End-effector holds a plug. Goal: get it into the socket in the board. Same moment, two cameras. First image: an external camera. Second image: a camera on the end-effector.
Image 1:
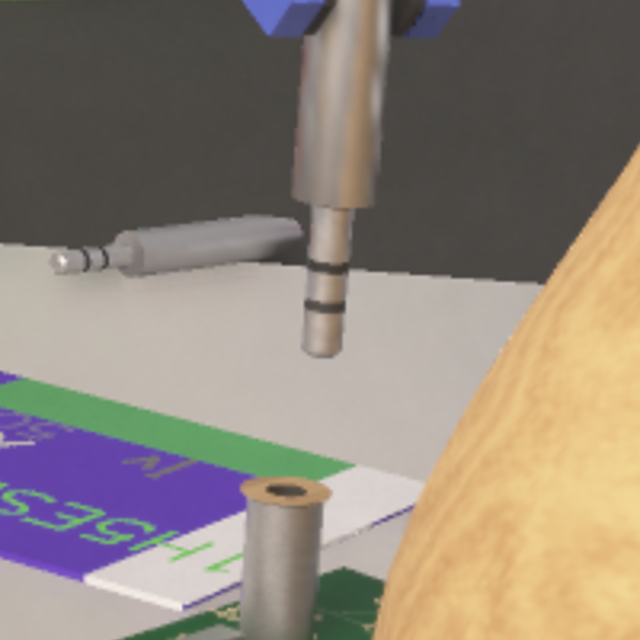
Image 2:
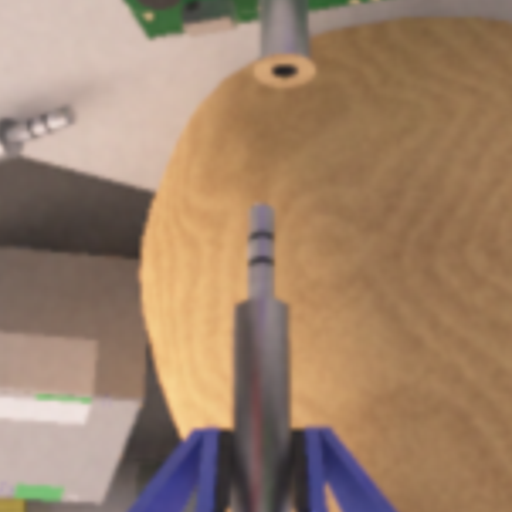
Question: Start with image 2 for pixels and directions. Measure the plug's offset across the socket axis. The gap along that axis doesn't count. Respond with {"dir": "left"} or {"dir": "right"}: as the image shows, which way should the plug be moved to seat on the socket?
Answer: {"dir": "right"}
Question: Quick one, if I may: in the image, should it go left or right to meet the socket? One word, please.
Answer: right
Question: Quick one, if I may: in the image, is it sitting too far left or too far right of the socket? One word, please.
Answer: left
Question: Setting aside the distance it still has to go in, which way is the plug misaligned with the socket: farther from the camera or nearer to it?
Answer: Farther
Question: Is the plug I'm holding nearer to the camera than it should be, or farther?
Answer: It's farther than it should be.
